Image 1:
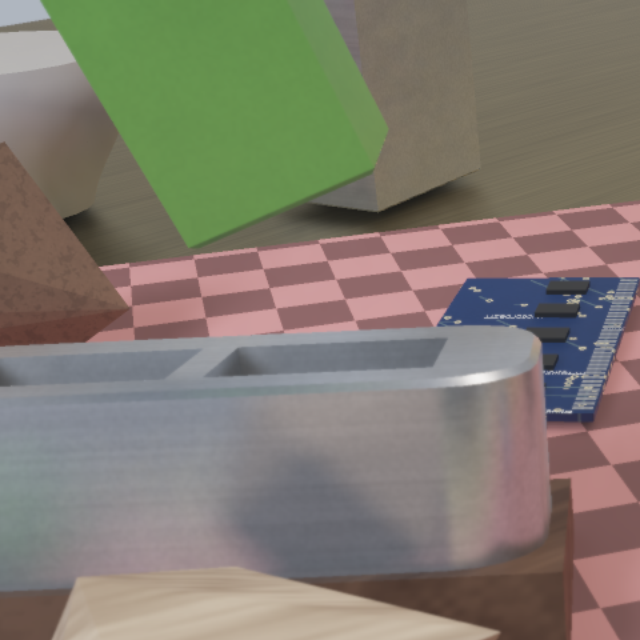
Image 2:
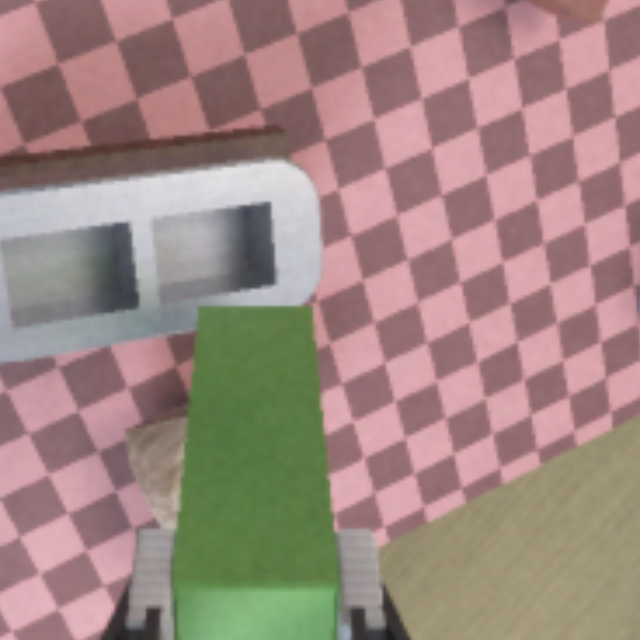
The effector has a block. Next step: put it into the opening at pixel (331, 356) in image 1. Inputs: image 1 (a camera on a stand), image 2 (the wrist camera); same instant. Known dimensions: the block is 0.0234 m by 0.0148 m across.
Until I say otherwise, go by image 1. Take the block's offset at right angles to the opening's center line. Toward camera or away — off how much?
13.7 mm toward the camera.

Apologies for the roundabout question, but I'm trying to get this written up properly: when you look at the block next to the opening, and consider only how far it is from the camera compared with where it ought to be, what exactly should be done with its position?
Move it farther from the camera

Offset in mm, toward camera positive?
13.7 mm

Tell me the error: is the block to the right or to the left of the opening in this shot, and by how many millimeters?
To the left, 2.4 millimeters

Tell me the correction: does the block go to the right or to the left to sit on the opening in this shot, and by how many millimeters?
To the right, 2.4 millimeters

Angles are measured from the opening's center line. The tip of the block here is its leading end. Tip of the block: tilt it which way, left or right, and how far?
23° to the left

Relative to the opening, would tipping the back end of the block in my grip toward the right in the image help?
Yes

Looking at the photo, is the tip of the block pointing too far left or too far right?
It's pointing too far right.

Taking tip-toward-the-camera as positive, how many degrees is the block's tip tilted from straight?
-9 degrees
